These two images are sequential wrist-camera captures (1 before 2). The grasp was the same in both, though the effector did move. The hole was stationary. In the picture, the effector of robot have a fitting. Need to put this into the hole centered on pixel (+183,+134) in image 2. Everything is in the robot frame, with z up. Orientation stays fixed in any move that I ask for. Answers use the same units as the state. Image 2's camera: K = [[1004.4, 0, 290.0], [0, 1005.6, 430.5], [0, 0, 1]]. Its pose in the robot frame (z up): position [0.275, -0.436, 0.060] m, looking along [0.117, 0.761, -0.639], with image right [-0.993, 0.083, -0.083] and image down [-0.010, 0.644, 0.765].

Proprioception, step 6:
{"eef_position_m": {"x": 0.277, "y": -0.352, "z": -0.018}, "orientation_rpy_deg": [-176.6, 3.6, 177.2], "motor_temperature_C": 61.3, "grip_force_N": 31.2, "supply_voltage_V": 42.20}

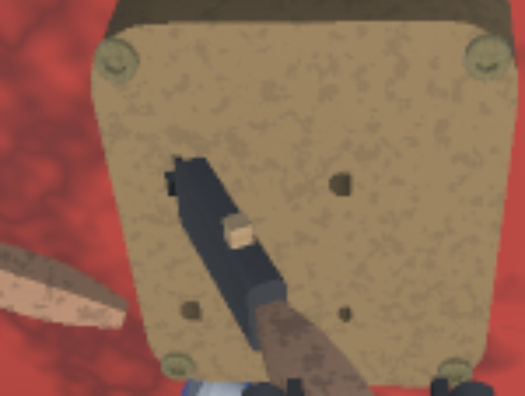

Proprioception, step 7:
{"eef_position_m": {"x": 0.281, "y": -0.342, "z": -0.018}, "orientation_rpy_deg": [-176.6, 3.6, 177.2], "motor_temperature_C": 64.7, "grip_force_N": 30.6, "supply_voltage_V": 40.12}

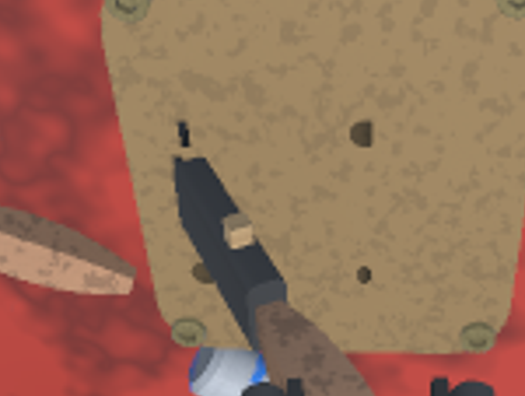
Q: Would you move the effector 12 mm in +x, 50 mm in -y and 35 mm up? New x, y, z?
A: {"x": 0.293, "y": -0.392, "z": 0.017}
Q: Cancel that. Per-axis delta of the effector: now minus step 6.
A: {"x": 0.004, "y": 0.010, "z": 0.000}
